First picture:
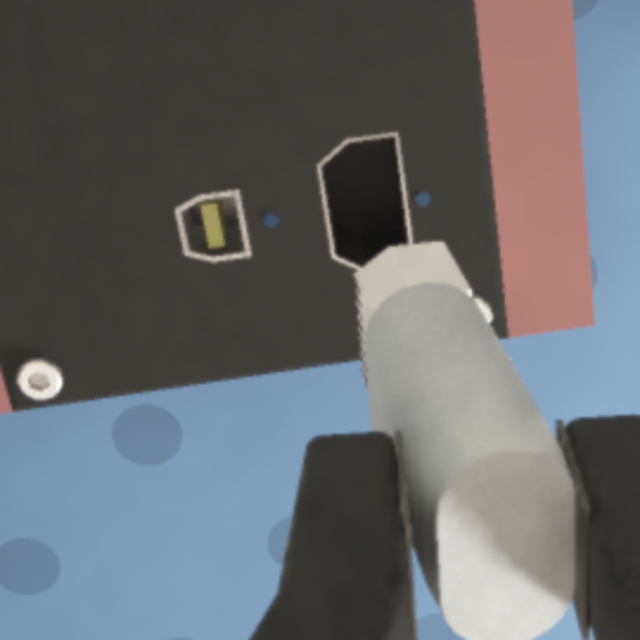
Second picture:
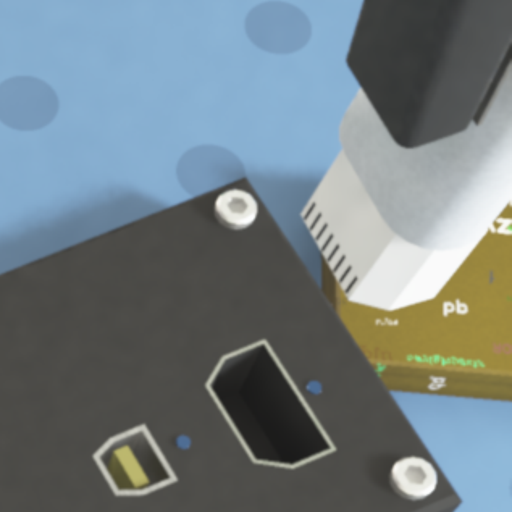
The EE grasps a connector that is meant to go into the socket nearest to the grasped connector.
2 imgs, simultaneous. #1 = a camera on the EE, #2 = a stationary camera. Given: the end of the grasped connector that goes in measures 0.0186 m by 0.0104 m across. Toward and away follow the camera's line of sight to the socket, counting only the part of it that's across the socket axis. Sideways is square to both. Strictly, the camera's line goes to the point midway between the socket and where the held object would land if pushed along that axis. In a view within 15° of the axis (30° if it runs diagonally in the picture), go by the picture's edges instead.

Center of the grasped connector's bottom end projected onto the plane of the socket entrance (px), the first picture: (375, 205)
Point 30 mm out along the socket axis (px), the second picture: (323, 301)

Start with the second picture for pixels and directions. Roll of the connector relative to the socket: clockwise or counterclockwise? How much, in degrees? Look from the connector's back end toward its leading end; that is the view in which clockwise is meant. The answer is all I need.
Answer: Clockwise, 4°

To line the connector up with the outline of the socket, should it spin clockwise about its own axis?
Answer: No
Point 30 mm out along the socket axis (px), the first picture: (382, 284)

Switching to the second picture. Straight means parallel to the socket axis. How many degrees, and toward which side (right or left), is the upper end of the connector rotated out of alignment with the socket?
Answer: 4° to the right

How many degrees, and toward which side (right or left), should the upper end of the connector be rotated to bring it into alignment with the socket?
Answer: 4° to the left
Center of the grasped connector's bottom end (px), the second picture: (360, 247)
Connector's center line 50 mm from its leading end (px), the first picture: (503, 541)

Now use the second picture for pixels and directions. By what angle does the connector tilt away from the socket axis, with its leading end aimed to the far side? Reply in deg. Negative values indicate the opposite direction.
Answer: -3

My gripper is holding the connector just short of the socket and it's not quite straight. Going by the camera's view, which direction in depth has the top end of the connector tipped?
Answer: Away from the camera

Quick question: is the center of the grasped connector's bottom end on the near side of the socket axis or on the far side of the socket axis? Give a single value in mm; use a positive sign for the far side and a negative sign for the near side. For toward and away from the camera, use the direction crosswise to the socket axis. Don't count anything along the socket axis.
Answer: 1.1

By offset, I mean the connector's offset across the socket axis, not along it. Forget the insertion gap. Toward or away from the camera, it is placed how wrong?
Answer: Too far away from the camera
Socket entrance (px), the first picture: (366, 206)
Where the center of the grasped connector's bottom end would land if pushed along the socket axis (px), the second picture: (272, 405)
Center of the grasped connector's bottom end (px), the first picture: (402, 319)
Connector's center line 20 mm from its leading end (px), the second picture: (429, 149)
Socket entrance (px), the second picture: (264, 408)
